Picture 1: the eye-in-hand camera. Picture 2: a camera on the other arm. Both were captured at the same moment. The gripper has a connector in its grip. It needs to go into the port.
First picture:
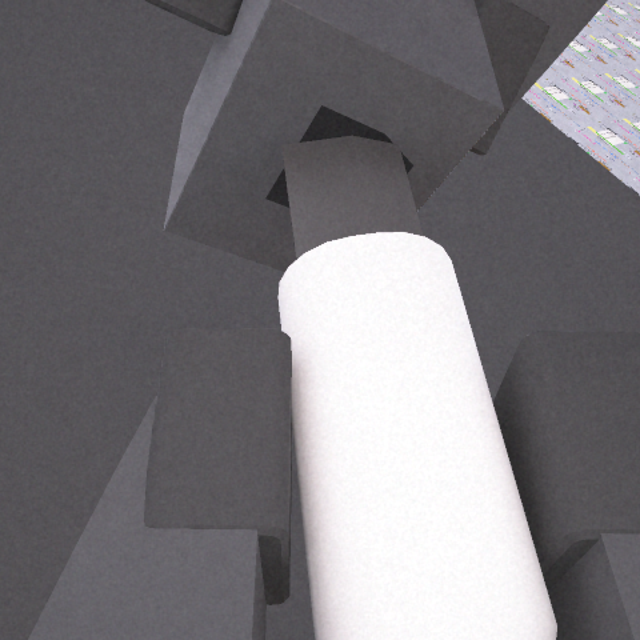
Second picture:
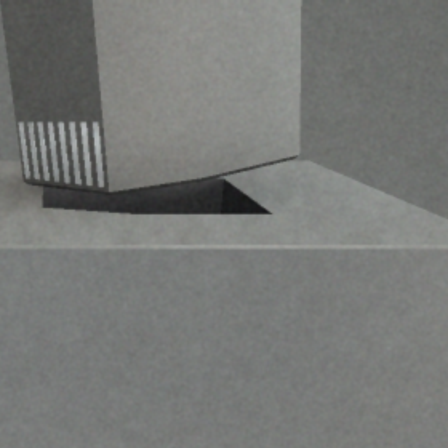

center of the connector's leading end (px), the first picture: [341, 184]
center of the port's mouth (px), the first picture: [342, 176]
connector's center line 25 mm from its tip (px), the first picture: [376, 363]
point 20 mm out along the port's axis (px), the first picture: [347, 305]
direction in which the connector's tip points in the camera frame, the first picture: [-0.10, -0.84, 0.53]
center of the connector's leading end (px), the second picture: [146, 171]
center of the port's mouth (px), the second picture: [144, 194]
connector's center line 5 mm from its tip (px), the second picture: [140, 89]
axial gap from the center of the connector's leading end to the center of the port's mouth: 1 mm
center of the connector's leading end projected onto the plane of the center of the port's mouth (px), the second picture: [145, 194]
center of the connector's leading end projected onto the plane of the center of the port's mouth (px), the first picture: [341, 176]

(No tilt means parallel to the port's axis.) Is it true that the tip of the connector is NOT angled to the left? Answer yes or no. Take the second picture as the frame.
yes

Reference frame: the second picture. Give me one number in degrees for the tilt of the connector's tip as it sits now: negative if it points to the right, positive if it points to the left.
-7°

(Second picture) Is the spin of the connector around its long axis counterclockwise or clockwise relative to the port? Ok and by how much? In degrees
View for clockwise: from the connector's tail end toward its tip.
counterclockwise, 31 deg

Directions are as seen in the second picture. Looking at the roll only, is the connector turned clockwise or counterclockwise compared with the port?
counterclockwise

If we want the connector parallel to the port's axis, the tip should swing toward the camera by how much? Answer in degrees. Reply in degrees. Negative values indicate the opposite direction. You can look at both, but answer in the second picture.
1
